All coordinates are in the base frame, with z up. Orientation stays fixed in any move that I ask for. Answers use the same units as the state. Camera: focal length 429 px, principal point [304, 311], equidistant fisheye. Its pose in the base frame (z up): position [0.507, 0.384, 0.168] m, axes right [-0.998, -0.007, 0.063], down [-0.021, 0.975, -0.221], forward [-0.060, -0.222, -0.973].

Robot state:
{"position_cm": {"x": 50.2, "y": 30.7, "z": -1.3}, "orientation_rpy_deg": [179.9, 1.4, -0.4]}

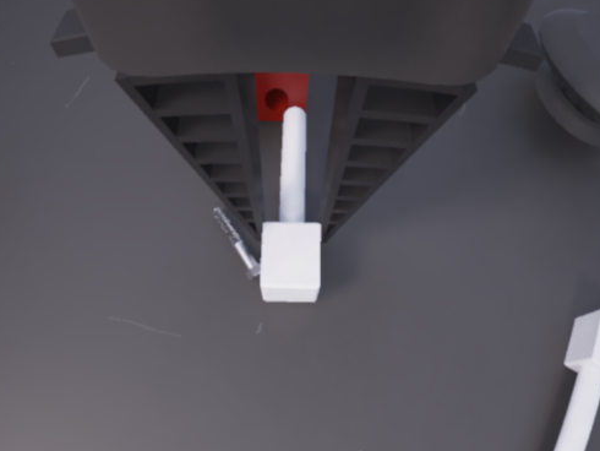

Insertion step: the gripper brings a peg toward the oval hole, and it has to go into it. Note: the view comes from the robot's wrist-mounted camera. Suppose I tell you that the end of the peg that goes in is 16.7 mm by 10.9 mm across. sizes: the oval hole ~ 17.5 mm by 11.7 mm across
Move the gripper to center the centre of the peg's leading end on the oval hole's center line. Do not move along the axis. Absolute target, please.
{"x": 51.1, "y": 30.7, "z": -0.2}

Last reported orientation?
[179.9, 1.4, -0.4]
